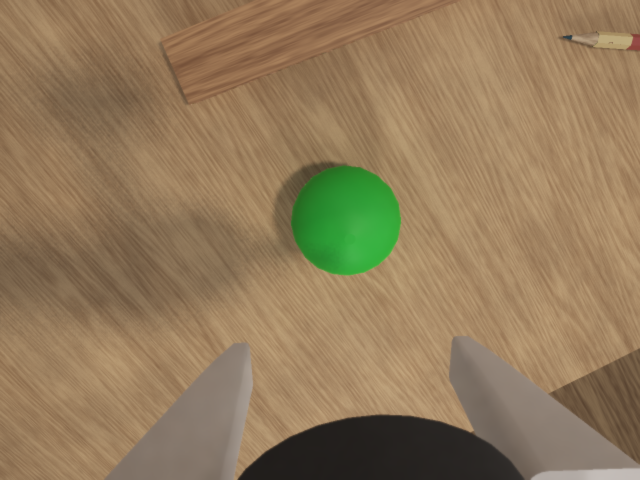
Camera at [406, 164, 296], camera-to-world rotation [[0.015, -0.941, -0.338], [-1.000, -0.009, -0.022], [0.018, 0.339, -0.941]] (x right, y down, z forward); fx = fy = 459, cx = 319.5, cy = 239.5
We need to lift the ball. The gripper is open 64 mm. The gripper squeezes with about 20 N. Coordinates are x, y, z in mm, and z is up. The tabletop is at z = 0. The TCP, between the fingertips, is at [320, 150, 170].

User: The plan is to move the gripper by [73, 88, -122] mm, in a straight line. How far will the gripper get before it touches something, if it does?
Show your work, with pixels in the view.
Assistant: Path of the gripper's tip: [351, 361] to [166, 100]
Height above the table: 170 mm to 48 mm
Nothing is in the way.
Answer: All the way
